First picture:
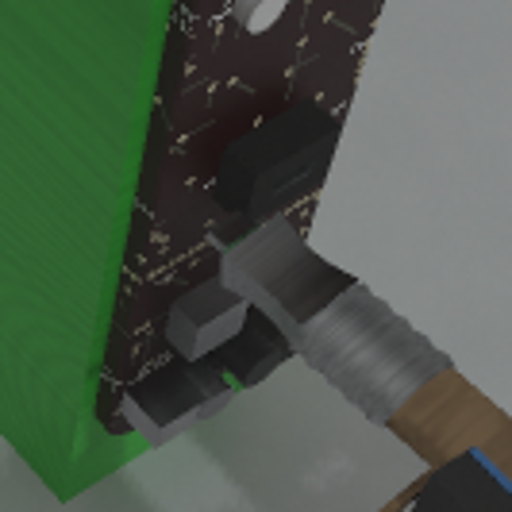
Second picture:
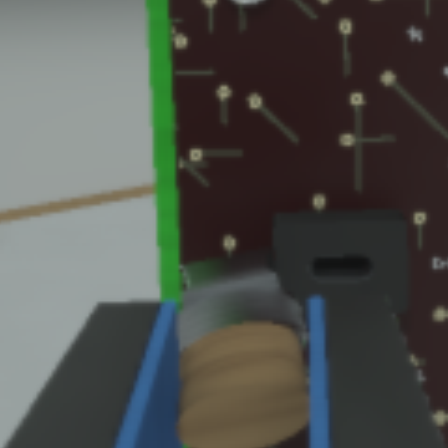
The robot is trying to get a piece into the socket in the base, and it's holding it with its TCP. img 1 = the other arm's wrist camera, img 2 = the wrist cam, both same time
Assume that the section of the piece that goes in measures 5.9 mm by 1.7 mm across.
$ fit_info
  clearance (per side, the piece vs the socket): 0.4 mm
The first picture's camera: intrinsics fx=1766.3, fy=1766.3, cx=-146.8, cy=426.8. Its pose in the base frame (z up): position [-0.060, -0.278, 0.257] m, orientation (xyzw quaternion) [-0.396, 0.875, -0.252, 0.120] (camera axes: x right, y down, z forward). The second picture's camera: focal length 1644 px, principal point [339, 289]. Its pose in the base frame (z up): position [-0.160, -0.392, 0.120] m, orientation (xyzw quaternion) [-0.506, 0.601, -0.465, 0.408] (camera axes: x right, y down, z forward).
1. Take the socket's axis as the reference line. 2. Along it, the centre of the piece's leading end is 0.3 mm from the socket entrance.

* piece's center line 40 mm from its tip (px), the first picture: [457, 429]
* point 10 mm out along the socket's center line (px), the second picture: [345, 289]
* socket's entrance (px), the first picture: [292, 177]
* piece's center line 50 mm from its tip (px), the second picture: [243, 403]
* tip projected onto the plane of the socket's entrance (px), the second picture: [231, 276]
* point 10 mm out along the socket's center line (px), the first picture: [346, 226]
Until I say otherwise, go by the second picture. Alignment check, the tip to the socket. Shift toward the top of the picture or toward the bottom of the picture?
up
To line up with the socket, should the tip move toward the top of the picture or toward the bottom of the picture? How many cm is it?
up, 0.08 cm
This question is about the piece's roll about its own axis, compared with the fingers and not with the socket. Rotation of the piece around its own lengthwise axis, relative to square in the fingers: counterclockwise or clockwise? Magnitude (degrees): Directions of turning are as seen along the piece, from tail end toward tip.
counterclockwise, 10°
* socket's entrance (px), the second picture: [341, 268]
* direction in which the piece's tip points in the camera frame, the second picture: [-0.08, -0.21, 0.97]
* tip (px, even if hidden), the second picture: [231, 276]
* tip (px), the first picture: [222, 224]
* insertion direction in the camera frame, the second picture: [-0.05, -0.23, 0.97]
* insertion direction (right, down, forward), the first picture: [-0.57, -0.69, 0.44]
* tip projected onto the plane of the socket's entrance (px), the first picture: [220, 222]
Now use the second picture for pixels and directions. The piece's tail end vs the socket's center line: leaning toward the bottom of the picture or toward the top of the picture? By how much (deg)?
up, 1°
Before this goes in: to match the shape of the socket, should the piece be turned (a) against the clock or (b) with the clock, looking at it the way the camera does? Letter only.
b
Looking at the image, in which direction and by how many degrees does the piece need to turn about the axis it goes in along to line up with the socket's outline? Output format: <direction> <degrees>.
clockwise 10
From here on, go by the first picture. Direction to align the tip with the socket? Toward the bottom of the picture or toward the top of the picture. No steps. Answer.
up
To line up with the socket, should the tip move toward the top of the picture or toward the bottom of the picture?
up
